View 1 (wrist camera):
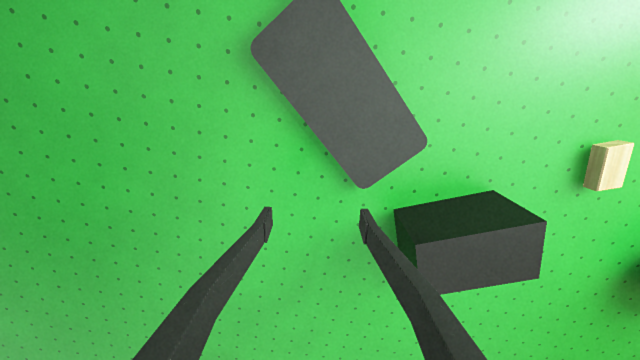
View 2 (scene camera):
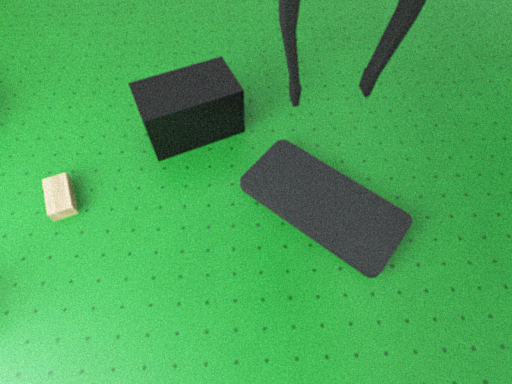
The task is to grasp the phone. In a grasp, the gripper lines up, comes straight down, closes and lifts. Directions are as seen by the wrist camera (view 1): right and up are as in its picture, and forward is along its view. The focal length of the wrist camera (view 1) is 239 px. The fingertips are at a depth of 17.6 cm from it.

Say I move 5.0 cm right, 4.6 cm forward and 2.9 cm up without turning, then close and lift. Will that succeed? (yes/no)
no
